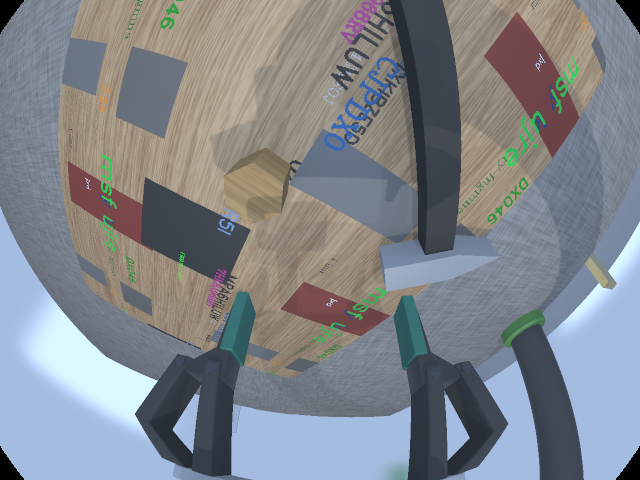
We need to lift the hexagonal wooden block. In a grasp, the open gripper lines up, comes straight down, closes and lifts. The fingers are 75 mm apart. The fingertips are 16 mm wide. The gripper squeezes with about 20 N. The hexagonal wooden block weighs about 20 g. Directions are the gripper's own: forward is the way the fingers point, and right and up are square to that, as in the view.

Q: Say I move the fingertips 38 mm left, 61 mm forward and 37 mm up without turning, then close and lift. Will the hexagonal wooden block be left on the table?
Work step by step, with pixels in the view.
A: Open fingertips: (212, 188) and (326, 186)
Their height above the table: 18 mm
Way in: clear.
The fingers overlap it by 12 mm from their tips.
Width at the pads: 37 mm
Once gripped, the pads press on it head-on.
Weight: about 20 g
Center of mass: (258, 184), 0 mm horizontally from the middle of where it's gripped
The pads can hold that.
Answer: No

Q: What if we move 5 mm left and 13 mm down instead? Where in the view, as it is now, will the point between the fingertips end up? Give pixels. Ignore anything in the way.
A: (316, 320)

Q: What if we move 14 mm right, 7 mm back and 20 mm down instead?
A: (348, 337)
